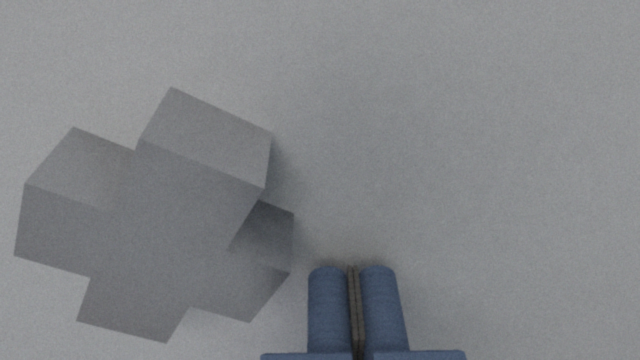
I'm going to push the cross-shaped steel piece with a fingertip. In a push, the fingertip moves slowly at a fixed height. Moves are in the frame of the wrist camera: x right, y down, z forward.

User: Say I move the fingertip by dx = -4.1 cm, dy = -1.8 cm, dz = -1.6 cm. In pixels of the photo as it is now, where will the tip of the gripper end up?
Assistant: (210, 233)

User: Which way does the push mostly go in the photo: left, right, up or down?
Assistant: left

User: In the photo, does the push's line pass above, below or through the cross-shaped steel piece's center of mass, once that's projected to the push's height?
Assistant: Through it

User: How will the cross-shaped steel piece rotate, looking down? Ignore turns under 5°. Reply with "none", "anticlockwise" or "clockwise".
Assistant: none

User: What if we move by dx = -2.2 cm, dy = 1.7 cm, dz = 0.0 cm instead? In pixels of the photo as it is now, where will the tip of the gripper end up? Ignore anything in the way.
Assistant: (282, 337)

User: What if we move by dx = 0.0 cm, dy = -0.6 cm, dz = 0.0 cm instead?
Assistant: (351, 266)

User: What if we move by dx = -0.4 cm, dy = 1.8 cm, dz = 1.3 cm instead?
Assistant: (336, 324)
